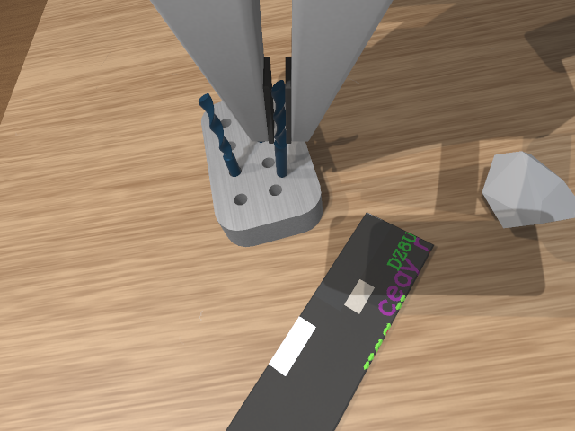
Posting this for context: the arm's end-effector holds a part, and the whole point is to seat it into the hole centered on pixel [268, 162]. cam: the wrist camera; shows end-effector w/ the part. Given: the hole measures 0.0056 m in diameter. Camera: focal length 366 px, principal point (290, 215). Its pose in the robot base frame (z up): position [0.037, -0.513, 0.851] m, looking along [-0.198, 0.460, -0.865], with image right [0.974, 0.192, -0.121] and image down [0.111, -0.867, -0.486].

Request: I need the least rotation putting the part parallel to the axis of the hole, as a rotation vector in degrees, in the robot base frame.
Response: [-9, -9, 0]
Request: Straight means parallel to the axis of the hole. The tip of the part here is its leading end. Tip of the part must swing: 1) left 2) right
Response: 2
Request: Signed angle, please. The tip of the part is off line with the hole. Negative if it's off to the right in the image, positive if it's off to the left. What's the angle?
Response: 4°
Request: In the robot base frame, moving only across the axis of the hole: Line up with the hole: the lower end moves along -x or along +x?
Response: -x
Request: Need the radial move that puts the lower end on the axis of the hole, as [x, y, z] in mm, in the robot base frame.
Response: [-7.3, 5.1, 0.0]
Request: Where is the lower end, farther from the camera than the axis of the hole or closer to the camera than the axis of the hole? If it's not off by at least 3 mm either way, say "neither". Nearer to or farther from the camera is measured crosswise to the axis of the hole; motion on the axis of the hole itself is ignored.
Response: Closer
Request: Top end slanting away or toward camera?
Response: toward
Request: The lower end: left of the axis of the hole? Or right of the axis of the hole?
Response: Right
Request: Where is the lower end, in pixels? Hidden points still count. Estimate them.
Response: (282, 173)
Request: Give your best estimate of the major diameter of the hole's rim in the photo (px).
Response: 13
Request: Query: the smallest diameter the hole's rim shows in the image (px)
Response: 10
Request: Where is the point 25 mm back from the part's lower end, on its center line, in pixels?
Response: (280, 142)
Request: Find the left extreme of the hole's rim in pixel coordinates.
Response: (262, 164)
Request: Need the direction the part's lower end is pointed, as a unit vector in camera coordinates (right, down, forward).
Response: [0.00, 0.33, 0.94]
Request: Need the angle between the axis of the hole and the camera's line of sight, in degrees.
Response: 39
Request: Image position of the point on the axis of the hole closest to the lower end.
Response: (268, 161)
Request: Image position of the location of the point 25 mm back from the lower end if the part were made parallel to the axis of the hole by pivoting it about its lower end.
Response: (272, 132)
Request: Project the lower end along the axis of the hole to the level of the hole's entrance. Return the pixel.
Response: (282, 173)
